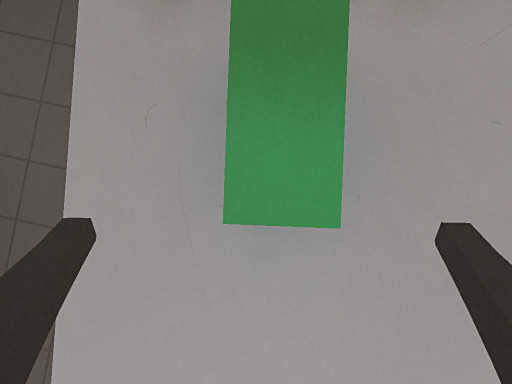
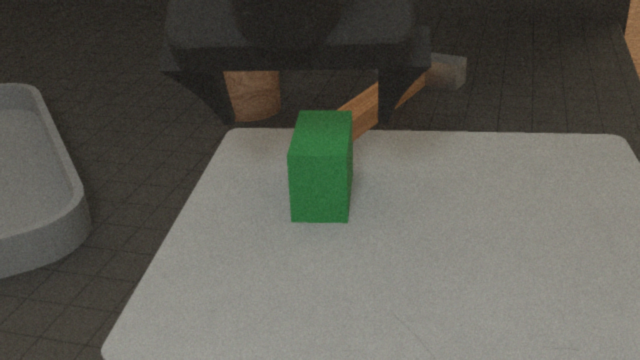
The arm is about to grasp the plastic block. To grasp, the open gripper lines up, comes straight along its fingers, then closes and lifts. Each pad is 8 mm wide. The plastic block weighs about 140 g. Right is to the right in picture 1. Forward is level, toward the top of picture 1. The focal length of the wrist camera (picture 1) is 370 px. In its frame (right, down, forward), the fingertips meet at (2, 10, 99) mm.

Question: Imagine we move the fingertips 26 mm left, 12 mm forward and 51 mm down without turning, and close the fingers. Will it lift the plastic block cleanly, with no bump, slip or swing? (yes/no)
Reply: no

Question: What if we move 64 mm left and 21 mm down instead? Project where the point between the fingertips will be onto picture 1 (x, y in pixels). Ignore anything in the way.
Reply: (70, 221)

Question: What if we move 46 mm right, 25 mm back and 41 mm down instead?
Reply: (386, 284)
